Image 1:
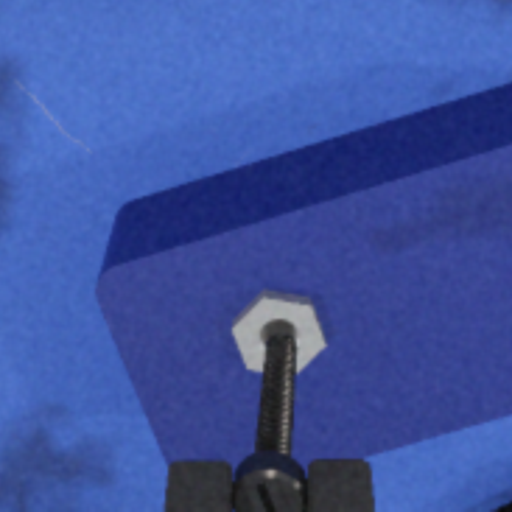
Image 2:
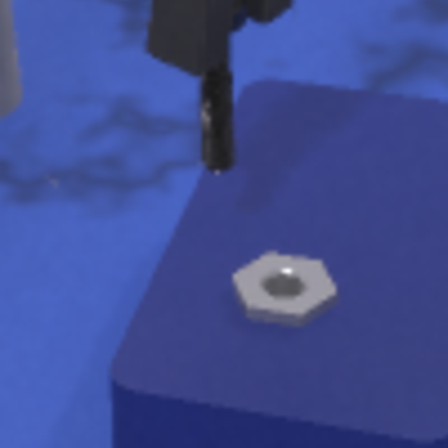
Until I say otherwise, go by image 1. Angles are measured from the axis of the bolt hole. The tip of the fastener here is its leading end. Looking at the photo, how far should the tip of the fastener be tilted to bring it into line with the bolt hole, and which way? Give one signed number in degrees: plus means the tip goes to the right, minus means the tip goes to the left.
-4°
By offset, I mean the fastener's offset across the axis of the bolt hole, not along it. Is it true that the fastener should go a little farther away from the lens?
Yes
